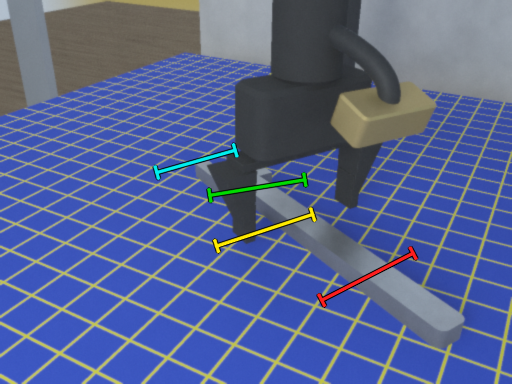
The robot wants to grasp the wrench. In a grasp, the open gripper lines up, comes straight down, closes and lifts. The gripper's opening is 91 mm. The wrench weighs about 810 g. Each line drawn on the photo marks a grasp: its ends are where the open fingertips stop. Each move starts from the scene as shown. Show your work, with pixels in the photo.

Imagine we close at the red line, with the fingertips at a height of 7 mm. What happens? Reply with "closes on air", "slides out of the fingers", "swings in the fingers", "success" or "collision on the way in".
Open fingertips: (321, 300) and (413, 253)
Way in: clear.
The fingers overlap it by 7 mm from their tips.
Width at the pads: 24 mm
Once gripped, the pads press on it head-on.
Weight: about 810 g
Center of mass: (297, 221), 84 mm horizontally from the middle of where it's gripped
That's more twist than the pads can resist.
Answer: swings in the fingers

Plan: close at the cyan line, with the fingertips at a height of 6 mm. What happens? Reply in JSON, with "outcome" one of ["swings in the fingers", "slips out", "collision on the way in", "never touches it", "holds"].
Open fingertips: (156, 172) and (235, 150)
Way in: clear.
Between the pads: nothing. They close 10 mm to the side of it.
Answer: {"outcome": "never touches it"}
